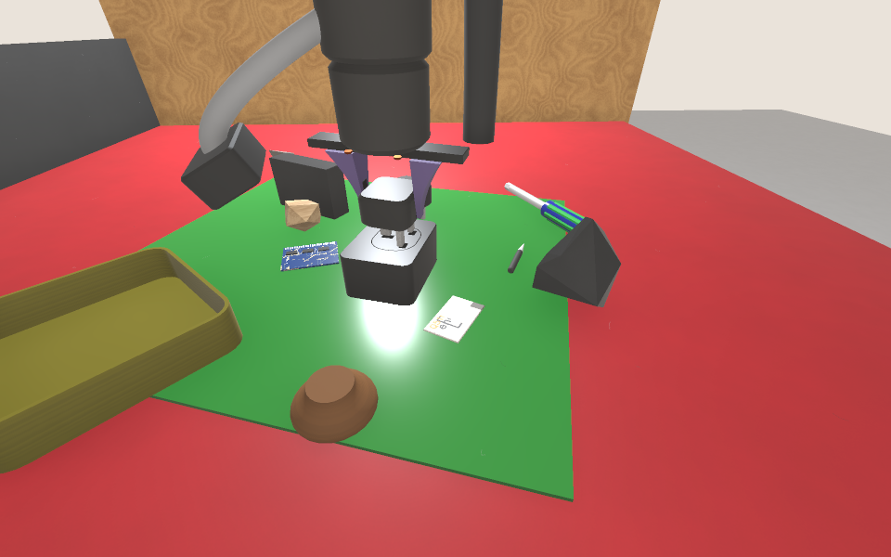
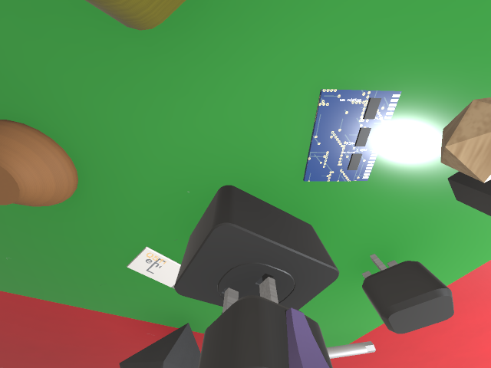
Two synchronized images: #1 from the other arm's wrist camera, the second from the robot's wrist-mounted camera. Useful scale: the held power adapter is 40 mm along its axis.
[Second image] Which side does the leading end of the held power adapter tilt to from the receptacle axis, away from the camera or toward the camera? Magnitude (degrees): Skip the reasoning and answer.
away, 1.6°
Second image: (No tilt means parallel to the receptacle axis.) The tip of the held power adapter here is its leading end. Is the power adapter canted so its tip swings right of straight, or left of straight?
Right
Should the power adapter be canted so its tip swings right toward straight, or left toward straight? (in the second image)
Left
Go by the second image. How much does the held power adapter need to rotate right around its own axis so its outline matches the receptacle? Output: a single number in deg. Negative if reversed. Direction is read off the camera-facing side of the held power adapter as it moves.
-2.0
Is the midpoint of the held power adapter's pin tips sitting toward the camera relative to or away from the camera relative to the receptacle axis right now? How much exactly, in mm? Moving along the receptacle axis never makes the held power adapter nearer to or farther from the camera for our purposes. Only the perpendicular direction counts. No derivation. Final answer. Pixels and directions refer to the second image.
toward, 1.0 mm
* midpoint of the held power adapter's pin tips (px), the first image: (395, 235)
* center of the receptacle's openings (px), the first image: (396, 237)
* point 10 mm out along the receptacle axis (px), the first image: (395, 226)
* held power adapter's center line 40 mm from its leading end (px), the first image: (390, 188)
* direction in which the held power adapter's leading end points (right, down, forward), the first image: [0.00, 0.79, 0.62]
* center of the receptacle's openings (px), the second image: (256, 287)
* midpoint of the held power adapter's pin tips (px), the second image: (258, 288)
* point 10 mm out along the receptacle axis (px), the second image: (258, 307)
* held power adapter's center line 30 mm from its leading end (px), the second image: (263, 366)
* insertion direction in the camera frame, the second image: [-0.06, -0.46, 0.89]
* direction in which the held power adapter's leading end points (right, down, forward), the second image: [0.01, -0.44, 0.90]
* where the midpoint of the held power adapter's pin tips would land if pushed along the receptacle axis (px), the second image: (258, 286)
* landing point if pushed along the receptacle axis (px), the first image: (395, 237)
